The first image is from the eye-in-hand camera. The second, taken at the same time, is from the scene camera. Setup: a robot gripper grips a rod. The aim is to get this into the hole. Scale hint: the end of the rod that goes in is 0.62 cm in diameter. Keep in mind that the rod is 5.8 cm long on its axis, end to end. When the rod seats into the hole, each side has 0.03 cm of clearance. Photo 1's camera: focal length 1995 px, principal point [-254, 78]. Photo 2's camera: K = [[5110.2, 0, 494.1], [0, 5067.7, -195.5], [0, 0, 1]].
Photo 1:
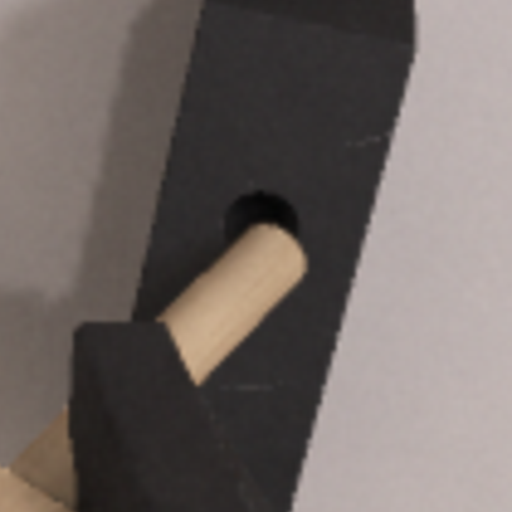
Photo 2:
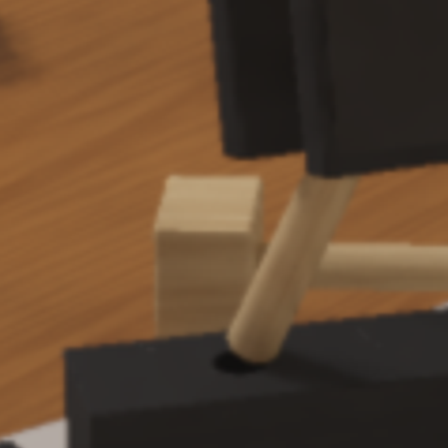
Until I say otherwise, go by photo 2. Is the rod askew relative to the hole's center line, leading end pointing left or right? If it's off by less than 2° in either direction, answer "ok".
Left

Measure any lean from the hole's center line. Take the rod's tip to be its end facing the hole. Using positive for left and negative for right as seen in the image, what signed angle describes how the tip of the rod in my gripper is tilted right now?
19°

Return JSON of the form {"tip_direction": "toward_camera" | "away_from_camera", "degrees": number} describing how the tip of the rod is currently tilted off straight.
{"tip_direction": "away_from_camera", "degrees": 20}

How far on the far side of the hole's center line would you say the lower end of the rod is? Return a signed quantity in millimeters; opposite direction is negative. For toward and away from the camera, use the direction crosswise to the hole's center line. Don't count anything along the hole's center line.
1.9

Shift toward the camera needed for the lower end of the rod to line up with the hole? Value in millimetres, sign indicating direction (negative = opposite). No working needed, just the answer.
1.9
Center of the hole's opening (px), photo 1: [261, 225]
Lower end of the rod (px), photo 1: [273, 255]
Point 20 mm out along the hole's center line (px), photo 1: [248, 319]
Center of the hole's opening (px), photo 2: [240, 361]
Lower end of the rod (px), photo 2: [253, 342]
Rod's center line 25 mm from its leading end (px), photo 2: [320, 199]
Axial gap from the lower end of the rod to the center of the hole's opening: 1.6 mm
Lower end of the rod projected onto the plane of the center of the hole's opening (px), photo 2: [253, 354]
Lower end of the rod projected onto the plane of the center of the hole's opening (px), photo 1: [274, 248]

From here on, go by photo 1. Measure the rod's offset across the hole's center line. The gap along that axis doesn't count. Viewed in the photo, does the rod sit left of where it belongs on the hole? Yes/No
No

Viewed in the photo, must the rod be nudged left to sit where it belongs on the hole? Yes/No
Yes

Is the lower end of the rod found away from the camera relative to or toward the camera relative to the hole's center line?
Away

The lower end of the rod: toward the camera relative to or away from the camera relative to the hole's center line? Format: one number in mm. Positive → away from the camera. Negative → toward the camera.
2.1

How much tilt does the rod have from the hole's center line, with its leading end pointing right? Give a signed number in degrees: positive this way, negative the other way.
24

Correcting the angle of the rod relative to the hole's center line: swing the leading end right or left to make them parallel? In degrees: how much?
Left, 24°
